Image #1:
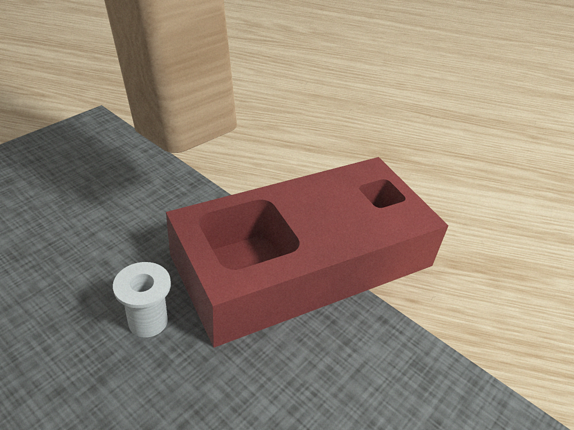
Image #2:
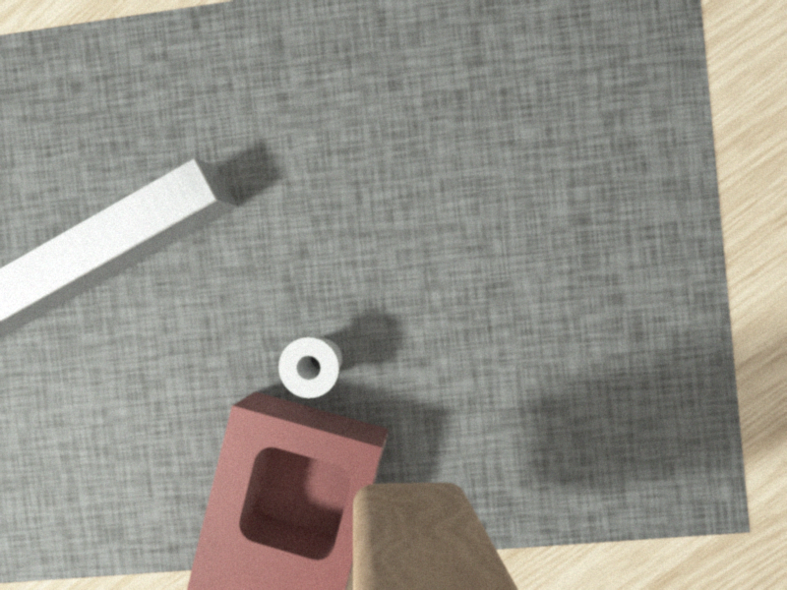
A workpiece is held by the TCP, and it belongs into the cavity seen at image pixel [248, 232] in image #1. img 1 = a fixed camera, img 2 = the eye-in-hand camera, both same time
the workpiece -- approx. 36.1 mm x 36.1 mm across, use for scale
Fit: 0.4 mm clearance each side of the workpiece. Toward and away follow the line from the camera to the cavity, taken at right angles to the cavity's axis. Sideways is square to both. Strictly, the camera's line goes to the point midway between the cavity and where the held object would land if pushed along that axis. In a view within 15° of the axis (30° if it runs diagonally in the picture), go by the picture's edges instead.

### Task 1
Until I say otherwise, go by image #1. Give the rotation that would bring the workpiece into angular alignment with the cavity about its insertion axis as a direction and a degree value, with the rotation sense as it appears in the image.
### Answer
clockwise 15 deg
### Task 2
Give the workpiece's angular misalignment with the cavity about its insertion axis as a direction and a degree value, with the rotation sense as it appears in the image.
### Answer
anticlockwise 15 deg
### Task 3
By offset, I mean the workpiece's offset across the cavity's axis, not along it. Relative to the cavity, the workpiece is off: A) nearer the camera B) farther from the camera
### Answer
B
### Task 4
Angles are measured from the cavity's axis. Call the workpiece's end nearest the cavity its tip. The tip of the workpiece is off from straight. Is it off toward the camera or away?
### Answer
toward
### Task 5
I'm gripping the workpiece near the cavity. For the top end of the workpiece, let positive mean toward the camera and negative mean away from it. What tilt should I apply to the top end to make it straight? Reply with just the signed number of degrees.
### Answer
6
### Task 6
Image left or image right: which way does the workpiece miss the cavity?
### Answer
Image left
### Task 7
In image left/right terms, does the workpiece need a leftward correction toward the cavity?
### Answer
No
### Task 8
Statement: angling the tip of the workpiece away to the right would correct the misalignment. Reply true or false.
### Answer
false
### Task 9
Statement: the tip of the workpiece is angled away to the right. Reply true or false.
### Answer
true
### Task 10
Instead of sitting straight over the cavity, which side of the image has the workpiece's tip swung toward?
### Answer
Right
